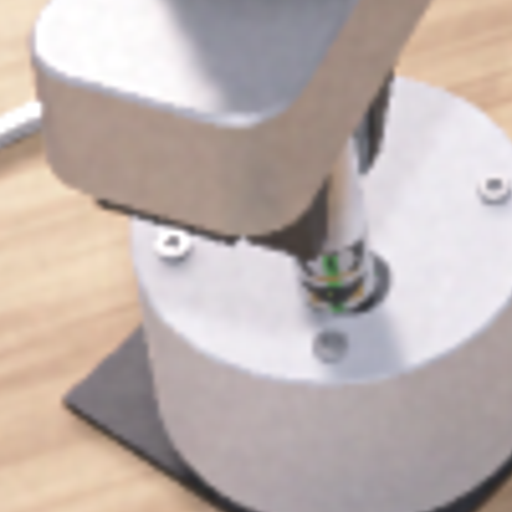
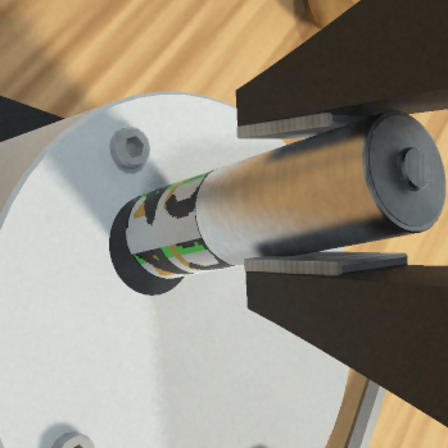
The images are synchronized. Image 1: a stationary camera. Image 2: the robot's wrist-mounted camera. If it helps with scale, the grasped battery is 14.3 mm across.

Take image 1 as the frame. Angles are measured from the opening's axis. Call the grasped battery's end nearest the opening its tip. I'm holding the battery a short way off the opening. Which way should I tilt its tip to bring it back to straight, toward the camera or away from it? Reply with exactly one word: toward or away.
toward
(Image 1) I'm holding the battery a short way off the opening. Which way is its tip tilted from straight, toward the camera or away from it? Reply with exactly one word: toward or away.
away
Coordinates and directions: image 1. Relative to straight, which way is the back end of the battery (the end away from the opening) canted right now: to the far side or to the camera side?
Camera side
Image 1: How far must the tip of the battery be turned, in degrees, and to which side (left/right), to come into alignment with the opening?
2 degrees, left
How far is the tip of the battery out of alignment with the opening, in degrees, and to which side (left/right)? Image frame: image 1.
2 degrees, right
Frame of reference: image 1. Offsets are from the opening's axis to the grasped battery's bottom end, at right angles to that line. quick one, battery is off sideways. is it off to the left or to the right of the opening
to the left
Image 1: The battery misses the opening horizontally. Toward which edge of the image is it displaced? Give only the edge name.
left
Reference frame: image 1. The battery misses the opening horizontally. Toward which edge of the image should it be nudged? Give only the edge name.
right
